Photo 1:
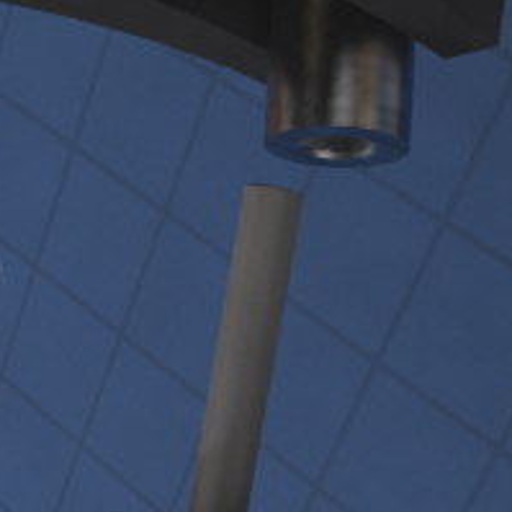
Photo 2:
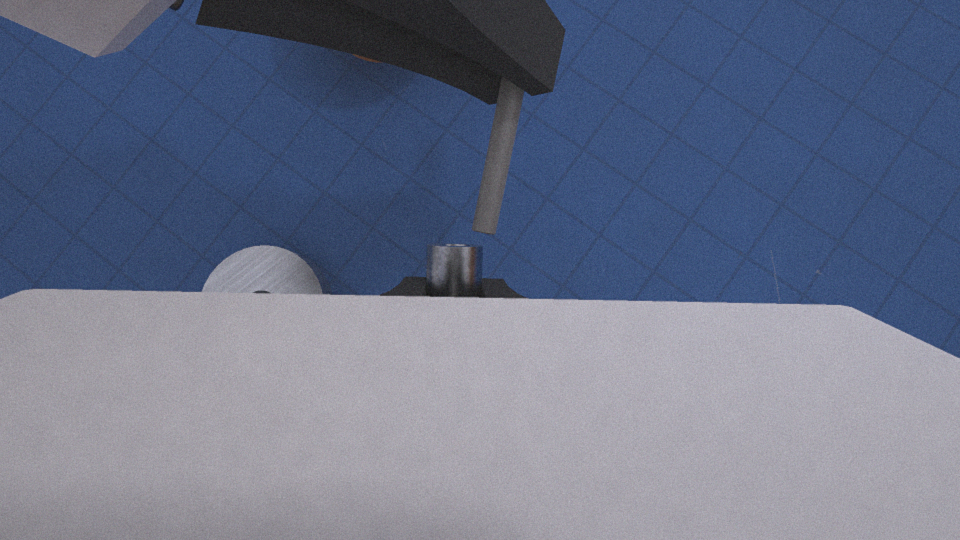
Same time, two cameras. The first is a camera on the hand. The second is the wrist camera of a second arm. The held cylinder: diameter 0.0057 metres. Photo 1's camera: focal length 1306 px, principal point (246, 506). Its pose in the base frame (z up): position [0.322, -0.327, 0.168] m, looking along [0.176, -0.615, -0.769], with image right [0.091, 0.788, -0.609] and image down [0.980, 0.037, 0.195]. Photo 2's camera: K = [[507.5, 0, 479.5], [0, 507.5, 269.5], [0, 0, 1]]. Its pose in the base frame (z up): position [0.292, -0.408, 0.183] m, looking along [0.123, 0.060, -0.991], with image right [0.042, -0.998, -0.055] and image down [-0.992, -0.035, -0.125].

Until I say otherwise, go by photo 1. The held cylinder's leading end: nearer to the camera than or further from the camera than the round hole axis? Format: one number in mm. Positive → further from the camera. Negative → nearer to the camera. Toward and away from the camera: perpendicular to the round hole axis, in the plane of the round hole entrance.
3.8
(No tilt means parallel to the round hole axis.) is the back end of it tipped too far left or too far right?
left
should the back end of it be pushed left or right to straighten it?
right
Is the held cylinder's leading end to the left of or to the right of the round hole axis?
left
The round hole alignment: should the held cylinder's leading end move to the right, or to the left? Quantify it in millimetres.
right, 5.5 mm
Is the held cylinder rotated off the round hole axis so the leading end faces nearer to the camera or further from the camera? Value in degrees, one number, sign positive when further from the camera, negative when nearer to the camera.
-6.2
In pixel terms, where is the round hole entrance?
(336, 147)
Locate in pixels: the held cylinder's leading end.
(275, 189)
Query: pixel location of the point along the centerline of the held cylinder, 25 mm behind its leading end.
(228, 451)
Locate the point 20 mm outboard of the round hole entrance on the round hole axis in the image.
(325, 367)
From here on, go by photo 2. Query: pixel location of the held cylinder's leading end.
(483, 232)
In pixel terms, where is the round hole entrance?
(455, 245)
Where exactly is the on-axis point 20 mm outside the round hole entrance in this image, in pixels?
(457, 159)
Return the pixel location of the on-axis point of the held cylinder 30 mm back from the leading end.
(509, 103)
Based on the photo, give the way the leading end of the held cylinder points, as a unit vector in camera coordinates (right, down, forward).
[-0.20, 0.97, 0.11]
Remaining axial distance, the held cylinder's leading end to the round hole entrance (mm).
3.1 mm
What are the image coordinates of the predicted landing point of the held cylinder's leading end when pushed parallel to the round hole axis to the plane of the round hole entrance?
(482, 246)
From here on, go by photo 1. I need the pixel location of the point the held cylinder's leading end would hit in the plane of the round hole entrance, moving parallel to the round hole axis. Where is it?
(277, 156)
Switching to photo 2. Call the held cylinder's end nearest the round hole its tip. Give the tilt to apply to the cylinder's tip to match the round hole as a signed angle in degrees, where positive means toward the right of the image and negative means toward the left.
+9.7°
